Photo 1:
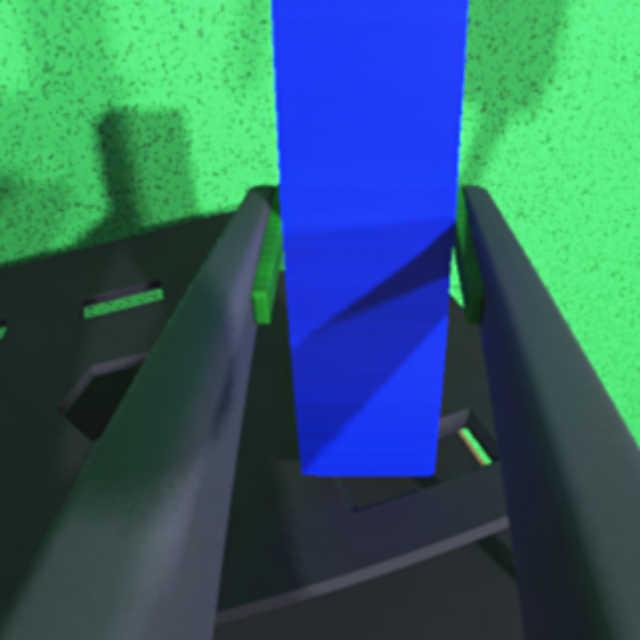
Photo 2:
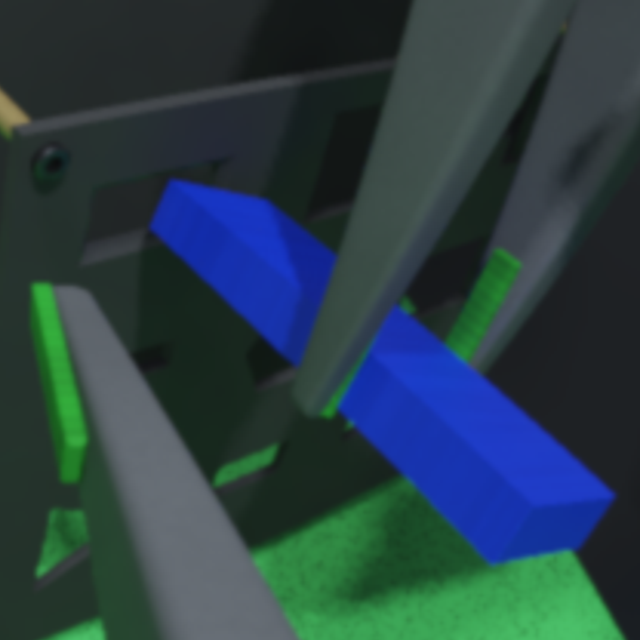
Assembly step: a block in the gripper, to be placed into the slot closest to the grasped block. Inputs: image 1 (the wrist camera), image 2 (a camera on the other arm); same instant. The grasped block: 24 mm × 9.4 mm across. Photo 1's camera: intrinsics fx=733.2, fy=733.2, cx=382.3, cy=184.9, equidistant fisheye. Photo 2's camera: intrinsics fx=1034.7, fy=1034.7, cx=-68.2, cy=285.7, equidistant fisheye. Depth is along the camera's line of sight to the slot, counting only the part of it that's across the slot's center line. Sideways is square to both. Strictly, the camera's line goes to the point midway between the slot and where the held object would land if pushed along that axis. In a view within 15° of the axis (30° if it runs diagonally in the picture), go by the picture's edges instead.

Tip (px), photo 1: [367, 457]
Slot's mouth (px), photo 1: [414, 458]
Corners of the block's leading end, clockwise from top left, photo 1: [305, 438], [430, 438], [433, 475], [302, 475]
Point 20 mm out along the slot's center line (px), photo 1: [403, 378]
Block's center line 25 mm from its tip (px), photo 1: [367, 358]
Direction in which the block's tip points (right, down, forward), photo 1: [-0.01, 0.89, 0.47]
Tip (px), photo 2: [210, 213]
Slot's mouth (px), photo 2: [159, 209]
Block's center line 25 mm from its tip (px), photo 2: [290, 282]
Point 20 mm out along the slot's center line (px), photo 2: [225, 275]
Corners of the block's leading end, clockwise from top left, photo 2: [170, 179], [266, 200], [246, 244], [149, 227]
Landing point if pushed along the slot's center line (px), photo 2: [197, 201]
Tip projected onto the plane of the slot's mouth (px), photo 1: [370, 472]
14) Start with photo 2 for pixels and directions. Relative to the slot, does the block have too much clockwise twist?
Yes.
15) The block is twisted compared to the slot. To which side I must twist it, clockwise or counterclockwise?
Counterclockwise
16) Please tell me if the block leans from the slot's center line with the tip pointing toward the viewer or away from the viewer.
Away
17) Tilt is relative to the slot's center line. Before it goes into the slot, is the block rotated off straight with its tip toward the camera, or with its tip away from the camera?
It's rotated with its tip away from the camera.
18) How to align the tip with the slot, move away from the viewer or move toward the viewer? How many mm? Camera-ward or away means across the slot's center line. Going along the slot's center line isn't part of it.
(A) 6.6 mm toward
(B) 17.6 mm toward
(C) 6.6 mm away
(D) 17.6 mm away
A
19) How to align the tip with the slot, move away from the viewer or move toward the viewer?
Toward
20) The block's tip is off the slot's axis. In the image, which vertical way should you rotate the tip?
Up
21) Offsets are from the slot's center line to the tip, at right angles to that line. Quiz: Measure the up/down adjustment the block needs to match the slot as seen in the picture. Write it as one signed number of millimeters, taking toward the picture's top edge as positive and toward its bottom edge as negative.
-5.9 mm
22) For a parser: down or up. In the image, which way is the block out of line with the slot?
up
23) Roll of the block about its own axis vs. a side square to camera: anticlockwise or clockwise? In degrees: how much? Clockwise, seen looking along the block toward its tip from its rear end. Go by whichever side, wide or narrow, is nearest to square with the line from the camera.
21° anticlockwise
